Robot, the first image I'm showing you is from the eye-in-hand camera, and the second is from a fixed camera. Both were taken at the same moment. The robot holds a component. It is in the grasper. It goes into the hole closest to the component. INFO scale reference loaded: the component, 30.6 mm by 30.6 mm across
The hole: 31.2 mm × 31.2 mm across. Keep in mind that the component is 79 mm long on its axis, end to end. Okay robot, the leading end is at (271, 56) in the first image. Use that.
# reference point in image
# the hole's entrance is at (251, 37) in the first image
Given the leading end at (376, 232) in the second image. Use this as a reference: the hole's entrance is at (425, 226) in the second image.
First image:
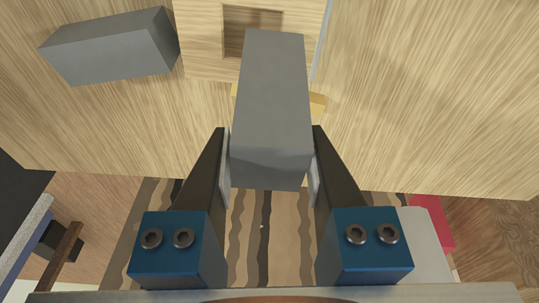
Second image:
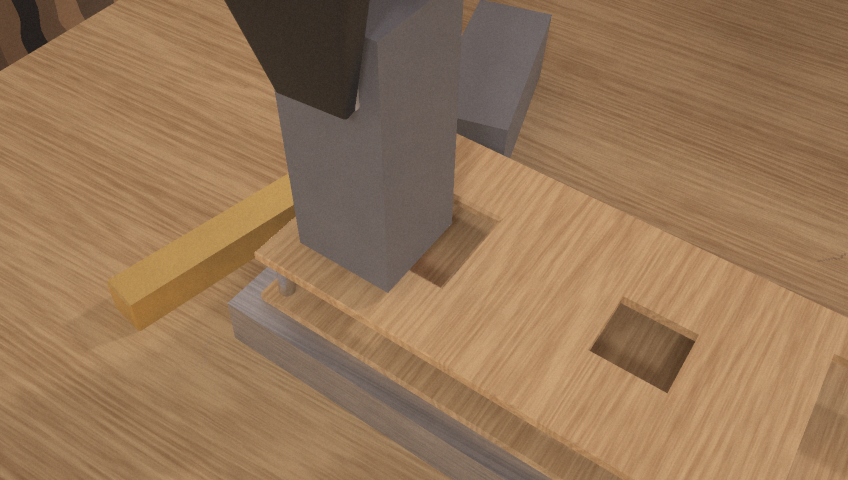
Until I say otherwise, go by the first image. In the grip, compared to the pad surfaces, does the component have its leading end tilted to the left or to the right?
Right

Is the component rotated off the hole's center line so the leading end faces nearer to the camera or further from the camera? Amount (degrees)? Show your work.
If it were straight, the component would be seen about 32° from end-on
It's seen about 34° from end-on
Its back end leans 34 - 32 = 2° further from the camera, so its leading end points nearer to the camera
Final answer: 2° nearer

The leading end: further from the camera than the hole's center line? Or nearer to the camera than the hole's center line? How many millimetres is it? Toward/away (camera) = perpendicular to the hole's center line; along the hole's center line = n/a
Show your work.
The first image: leading end at (271, 56), hole at (251, 37)
The second image: leading end at (376, 232), hole at (425, 226)
Let g be the gap along the axis, d the offset away from the first image's camera, and s the offset to the right in the first image
s ≈ 12.9 mm
In the first image it looks 7.0 mm out along the axis: 0.5 g + 0.87 d - 0.07 s = 7.0
In the second image it looks -13.6 mm across the axis (right is positive): -0.82 d - 0.57 s = -13.6
Solving: g = 2.6 mm, d = 7.6 mm
Final answer: 7.6 mm further

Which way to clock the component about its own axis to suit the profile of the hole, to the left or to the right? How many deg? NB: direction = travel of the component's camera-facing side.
1° left

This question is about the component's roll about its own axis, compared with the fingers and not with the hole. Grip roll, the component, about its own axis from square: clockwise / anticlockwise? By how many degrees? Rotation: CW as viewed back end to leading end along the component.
7° clockwise

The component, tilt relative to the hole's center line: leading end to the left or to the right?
Left

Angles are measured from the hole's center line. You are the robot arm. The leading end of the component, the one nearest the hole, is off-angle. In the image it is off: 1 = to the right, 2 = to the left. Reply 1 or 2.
2
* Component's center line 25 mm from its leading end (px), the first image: (270, 84)
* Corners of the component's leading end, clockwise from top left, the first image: (245, 27), (303, 33), (293, 80), (244, 75)
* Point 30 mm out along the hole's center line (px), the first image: (244, 69)
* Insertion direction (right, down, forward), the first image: [0.06, -0.78, 0.63]
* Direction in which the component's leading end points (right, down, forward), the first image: [0.02, -0.79, 0.61]
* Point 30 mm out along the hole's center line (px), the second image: (431, 148)
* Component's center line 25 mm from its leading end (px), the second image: (373, 168)
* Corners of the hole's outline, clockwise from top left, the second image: (349, 234), (411, 174), (498, 218), (440, 285)
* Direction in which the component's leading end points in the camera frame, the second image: [-0.01, 0.66, 0.75]
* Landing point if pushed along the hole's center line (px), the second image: (376, 238)
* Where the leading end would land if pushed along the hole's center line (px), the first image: (272, 53)

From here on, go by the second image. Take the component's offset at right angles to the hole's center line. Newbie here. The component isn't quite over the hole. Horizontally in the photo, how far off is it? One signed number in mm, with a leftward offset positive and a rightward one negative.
+13.8 mm

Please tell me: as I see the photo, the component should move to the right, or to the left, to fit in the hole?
To the right
